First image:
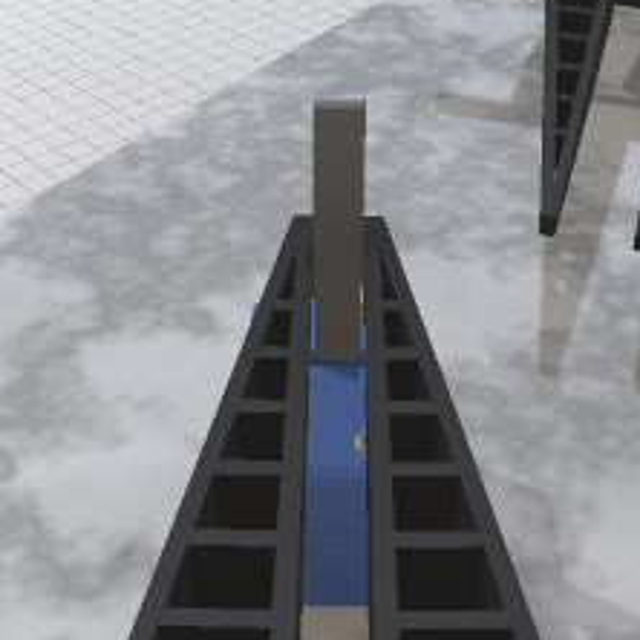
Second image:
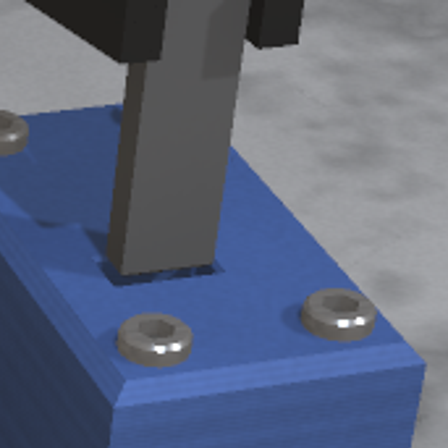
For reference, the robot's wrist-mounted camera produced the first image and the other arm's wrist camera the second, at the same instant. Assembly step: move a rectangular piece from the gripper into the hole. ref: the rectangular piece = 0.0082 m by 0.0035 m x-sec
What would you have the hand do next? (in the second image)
It's lined up and straight, so guide it straight in.
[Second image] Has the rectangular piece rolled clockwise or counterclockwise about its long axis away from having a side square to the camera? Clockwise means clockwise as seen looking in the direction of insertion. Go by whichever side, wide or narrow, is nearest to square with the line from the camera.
counterclockwise
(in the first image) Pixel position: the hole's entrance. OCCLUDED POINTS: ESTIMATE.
(337, 357)
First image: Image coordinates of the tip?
(337, 356)
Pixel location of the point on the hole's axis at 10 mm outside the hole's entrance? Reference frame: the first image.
(337, 310)
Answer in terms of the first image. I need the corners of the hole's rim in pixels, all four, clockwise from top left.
(311, 349), (363, 350), (363, 365), (310, 364)
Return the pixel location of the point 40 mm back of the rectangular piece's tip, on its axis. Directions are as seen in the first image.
(338, 154)
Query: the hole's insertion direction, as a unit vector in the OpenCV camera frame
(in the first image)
[0.00, 0.85, 0.53]
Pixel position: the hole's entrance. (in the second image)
(157, 264)
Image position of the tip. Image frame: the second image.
(158, 263)
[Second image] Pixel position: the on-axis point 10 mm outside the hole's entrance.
(171, 155)
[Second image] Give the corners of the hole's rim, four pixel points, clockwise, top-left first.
(95, 258), (198, 244), (219, 270), (116, 284)
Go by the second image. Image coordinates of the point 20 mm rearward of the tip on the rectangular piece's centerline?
(187, 41)
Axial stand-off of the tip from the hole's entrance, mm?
0.2 mm
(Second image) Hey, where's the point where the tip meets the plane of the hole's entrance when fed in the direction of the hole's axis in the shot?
(158, 265)
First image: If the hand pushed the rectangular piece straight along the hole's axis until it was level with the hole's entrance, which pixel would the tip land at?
(337, 356)
